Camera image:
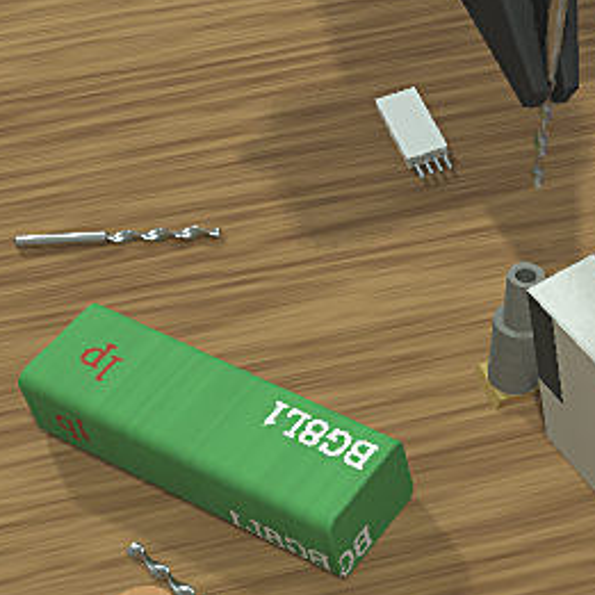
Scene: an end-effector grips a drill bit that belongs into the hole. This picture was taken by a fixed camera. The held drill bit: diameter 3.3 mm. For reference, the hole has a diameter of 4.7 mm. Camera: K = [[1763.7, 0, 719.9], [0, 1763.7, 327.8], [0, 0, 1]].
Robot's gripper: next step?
It's lined up and straight, so slide it straight in.
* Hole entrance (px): [526, 275]
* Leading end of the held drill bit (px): [535, 184]
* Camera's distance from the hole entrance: 39.4 cm
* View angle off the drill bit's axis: 51°
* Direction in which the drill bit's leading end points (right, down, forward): [-0.17, 0.72, 0.68]
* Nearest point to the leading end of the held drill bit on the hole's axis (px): [537, 185]
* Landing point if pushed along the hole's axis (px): [525, 273]
